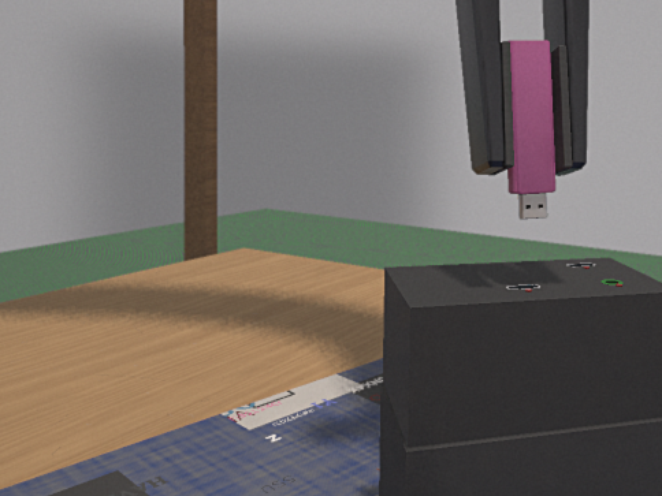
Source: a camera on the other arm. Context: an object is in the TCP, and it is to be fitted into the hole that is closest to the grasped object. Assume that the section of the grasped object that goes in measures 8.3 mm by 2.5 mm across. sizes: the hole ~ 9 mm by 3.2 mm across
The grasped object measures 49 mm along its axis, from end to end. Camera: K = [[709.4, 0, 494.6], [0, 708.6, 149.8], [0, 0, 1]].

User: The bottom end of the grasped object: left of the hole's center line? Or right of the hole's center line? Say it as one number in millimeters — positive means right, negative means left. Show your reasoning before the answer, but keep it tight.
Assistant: Tip at (533, 218), hole at (523, 287)
Gap along the axis ≈ 20.0 mm
Pushed straight in, it lands at (531, 289)
Its miss has a component of 7.8 px right
Scale that way ≈ 3.58 px/mm
Offset = 7.8 / 3.58 = 2.2 mm
So: 2.2

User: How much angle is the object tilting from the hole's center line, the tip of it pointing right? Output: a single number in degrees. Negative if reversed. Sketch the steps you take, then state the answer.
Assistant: Tip at (533, 218)
30 mm back along its center line: (528, 109)
If it were straight, that would be at (536, 109)
The difference has a component of 7.6 px left
At about 3.64 px/mm, that's 7.6 / 3.64 = 2.1 mm
Its back end leans asin(2.1 / 30) = 4° that way, so its tip points right
So: 4

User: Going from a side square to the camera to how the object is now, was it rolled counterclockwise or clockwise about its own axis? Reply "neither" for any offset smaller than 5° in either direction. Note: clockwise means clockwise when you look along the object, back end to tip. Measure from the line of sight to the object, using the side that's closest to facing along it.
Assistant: counterclockwise

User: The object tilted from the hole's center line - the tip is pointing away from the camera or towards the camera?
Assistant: towards

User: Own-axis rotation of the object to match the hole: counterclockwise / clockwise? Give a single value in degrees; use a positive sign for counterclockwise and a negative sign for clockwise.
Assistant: 0

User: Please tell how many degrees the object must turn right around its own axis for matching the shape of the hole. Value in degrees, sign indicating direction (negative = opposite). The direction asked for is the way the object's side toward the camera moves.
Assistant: 0
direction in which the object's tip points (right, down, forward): [0.04, 1.00, -0.02]
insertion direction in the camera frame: [-0.03, 1.00, 0.07]
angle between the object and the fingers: 9°
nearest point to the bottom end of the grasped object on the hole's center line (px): (525, 216)
